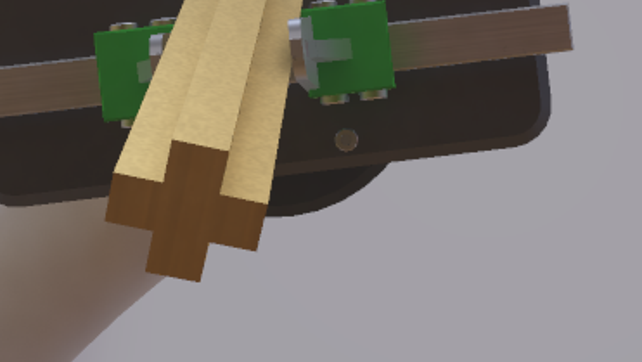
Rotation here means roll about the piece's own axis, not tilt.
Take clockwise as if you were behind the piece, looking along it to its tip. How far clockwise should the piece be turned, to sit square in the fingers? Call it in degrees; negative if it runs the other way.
20
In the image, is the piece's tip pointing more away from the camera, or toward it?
toward
